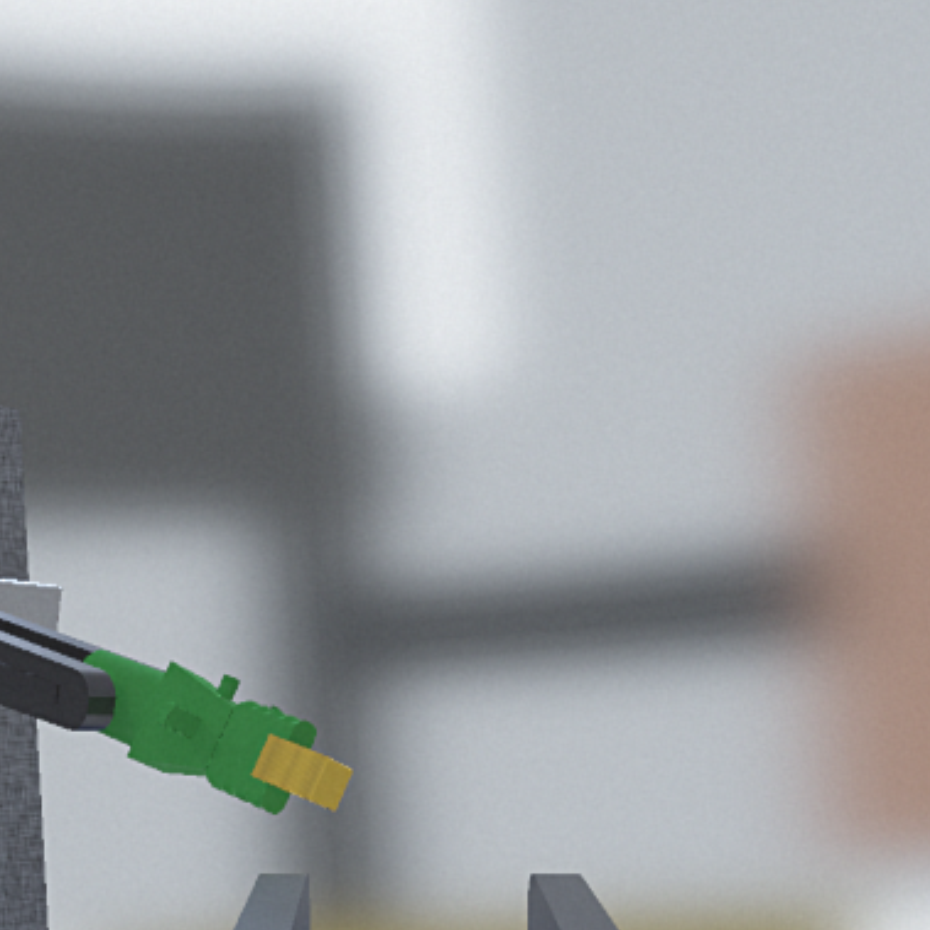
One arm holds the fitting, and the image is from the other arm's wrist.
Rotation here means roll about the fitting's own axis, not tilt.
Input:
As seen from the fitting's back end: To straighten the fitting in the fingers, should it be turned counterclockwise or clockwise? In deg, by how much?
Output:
20 degrees clockwise
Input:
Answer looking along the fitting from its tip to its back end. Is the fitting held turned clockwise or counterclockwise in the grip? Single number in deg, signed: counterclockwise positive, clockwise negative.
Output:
-20
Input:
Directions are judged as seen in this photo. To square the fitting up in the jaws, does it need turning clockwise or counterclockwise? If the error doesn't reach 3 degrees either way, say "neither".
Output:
counterclockwise
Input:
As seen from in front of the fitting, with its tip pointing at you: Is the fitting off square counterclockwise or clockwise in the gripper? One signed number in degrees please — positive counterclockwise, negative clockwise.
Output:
-20
